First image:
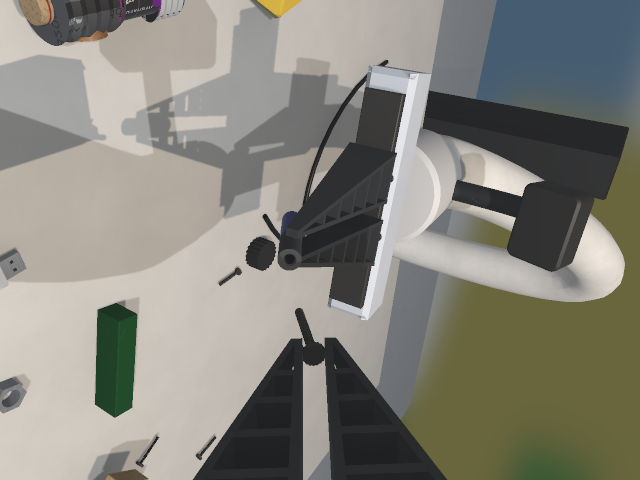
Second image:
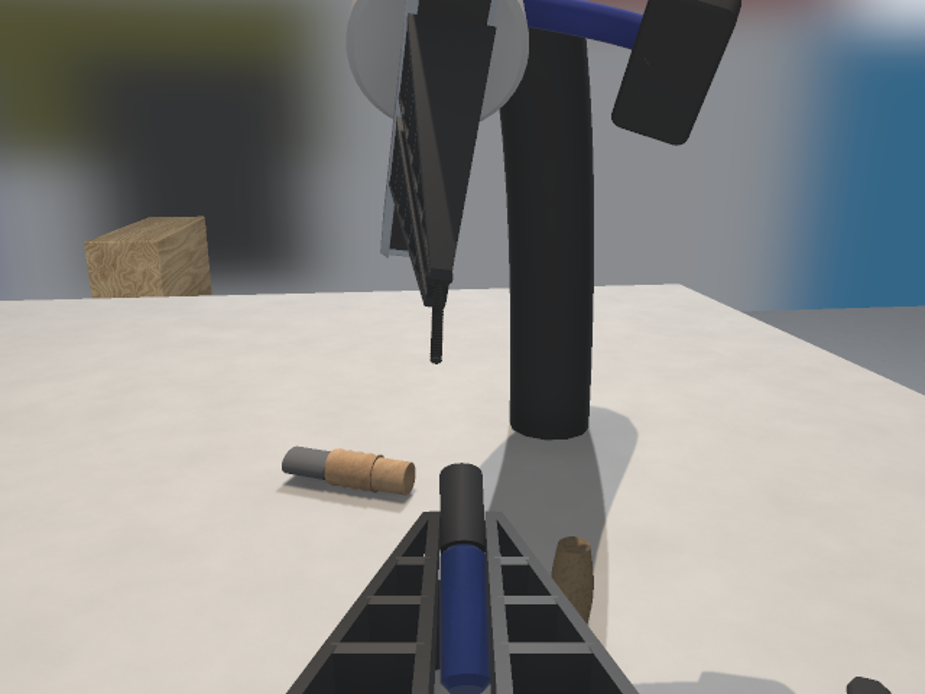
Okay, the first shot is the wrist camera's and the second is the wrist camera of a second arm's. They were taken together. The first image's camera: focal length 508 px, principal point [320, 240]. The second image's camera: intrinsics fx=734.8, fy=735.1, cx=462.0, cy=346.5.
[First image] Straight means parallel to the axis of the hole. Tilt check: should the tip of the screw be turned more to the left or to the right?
right
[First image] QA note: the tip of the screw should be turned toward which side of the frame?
Right
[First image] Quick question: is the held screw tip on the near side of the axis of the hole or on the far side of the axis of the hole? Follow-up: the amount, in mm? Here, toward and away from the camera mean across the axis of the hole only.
5.8 mm to the far side
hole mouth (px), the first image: [289, 259]
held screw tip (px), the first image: [298, 311]
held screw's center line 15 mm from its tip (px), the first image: [307, 335]
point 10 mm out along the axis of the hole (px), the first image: [288, 271]
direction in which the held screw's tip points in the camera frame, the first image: [-0.21, -0.37, 0.90]
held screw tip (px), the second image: [435, 361]
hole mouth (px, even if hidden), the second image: [461, 474]
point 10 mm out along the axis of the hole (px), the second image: [460, 436]
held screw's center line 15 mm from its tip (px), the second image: [437, 309]
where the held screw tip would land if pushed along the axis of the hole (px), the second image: [435, 463]
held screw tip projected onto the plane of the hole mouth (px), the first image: [299, 273]
